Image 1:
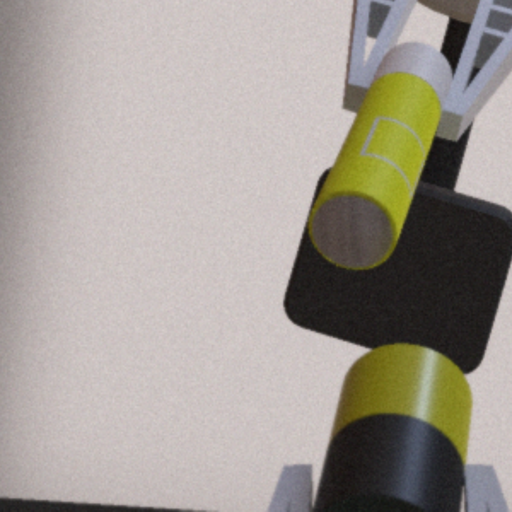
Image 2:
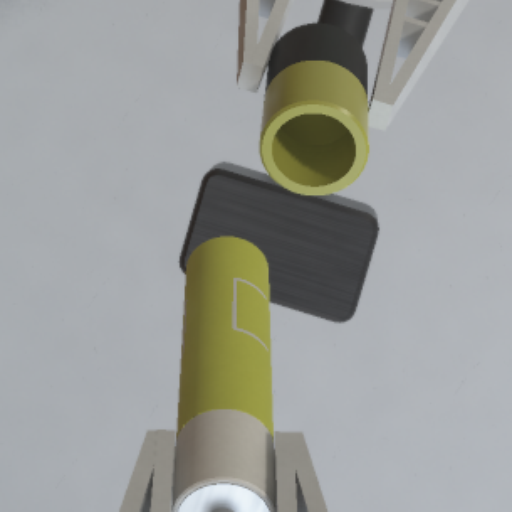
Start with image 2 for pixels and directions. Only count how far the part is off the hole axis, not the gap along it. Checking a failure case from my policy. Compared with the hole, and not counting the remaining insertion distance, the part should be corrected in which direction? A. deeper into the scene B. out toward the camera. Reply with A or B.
B
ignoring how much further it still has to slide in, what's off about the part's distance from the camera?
it's too far
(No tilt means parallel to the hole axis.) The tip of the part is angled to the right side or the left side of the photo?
It is angled to the left side.
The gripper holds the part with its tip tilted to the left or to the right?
The tip is tilted to the left.
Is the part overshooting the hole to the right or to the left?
left
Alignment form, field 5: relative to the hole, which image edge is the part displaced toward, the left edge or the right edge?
Left edge
